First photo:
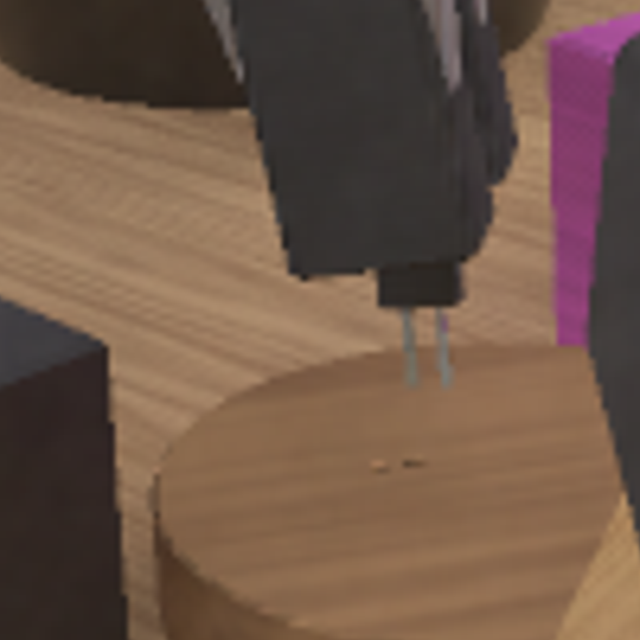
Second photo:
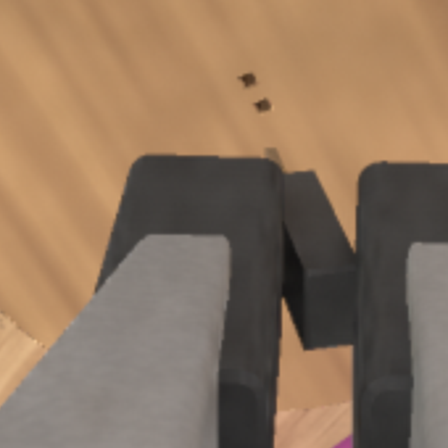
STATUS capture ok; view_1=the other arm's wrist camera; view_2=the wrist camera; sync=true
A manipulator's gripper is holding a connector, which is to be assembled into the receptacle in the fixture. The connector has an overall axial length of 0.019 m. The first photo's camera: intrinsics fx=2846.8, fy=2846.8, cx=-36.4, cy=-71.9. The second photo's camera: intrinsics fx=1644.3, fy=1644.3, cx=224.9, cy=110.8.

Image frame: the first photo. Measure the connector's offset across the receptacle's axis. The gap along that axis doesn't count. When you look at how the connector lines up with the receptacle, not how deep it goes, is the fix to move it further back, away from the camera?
No
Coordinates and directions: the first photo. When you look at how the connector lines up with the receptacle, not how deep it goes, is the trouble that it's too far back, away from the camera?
Yes
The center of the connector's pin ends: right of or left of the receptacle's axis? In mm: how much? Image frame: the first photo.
3 mm right
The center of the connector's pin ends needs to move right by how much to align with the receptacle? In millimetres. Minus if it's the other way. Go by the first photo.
-3
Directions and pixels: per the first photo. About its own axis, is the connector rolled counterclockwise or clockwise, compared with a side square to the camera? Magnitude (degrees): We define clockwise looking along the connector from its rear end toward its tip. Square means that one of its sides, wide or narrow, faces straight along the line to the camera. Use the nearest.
Unclear from this view: somewhere between 47 degrees clockwise and 20 degrees counterclockwise. I'd look again from closer, or from another side.
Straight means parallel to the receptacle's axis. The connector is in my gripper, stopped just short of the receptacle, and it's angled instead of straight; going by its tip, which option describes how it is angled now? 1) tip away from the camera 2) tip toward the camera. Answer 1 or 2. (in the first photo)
2
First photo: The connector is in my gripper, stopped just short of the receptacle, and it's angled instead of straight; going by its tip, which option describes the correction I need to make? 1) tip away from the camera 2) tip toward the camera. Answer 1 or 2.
1
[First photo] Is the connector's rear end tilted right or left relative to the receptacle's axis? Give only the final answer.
left
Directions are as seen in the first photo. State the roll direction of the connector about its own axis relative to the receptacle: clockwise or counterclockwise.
clockwise
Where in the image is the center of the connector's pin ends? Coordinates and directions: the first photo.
(430, 385)
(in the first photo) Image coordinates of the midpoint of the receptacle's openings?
(398, 465)
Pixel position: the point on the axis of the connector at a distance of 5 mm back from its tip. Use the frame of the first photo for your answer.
(424, 320)
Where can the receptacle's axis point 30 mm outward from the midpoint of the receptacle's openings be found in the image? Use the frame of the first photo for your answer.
(381, 92)
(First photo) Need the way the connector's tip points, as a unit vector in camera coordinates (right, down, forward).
[0.10, 1.00, 0.00]
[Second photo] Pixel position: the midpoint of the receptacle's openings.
(256, 93)
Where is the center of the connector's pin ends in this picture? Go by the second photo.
(270, 167)
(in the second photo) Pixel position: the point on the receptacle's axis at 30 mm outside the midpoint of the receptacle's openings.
(231, 355)
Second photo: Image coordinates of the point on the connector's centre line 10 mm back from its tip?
(300, 236)
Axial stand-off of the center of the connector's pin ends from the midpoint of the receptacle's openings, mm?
6 mm
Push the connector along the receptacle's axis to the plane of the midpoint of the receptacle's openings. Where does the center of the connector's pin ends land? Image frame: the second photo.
(273, 122)
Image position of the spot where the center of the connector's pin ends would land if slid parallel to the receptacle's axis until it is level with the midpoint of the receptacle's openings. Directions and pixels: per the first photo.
(433, 459)
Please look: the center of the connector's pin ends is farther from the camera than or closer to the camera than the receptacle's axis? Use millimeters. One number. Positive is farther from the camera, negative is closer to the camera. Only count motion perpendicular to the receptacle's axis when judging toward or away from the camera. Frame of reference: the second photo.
2
